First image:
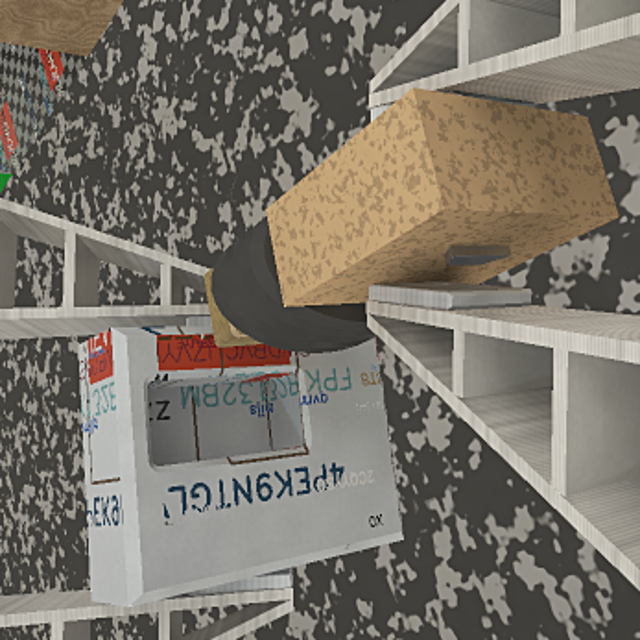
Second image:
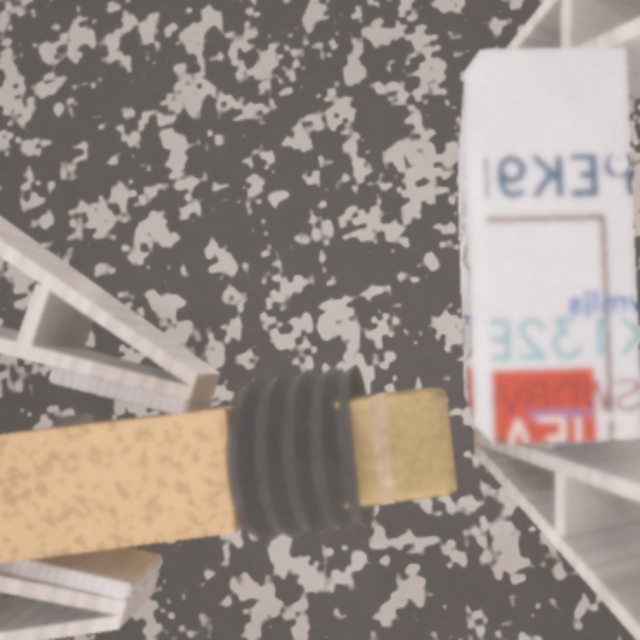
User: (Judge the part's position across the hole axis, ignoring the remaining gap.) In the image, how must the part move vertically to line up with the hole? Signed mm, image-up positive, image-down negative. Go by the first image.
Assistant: -14 mm
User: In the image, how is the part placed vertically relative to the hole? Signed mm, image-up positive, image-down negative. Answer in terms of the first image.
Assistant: +14 mm
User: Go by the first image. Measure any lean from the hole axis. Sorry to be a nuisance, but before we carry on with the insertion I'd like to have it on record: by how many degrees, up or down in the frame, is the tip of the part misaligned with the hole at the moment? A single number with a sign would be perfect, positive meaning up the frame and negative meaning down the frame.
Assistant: -5.0°
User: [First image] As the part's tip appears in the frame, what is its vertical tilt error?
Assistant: Tip tilted down
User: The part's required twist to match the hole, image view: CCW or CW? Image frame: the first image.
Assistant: CW
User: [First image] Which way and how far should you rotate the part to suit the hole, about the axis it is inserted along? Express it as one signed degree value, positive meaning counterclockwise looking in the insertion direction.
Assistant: -2.1°
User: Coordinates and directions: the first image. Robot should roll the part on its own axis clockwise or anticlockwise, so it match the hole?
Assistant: clockwise
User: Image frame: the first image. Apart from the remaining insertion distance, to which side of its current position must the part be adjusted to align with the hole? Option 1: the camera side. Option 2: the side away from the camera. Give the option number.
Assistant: 1
